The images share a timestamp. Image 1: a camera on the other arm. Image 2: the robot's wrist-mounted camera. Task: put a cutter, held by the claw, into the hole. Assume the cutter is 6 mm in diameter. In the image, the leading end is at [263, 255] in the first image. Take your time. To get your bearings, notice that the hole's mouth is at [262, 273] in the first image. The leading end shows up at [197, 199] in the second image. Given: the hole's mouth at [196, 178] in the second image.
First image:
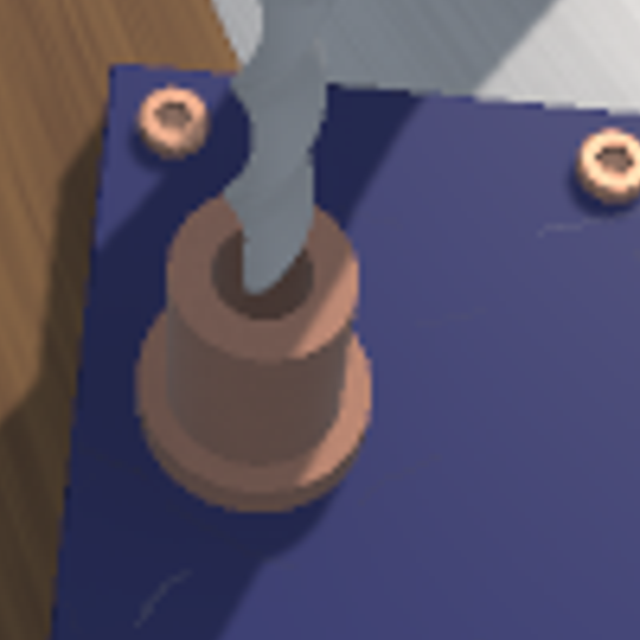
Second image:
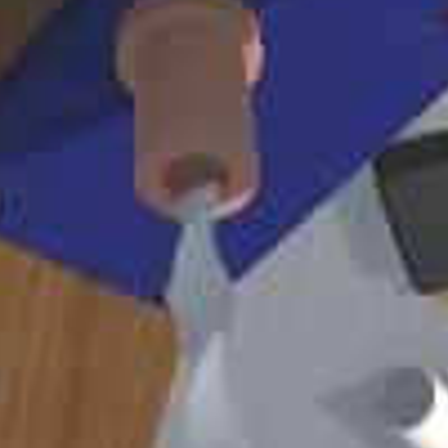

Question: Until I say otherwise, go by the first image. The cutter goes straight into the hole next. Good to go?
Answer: Yes. It's lined up and straight, so slide it straight in.
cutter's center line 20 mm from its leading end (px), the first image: [276, 115]
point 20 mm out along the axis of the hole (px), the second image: [206, 347]
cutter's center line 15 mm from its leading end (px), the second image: [205, 327]
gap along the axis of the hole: 2.8 mm
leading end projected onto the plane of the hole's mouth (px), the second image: [196, 178]
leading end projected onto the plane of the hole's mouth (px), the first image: [262, 273]
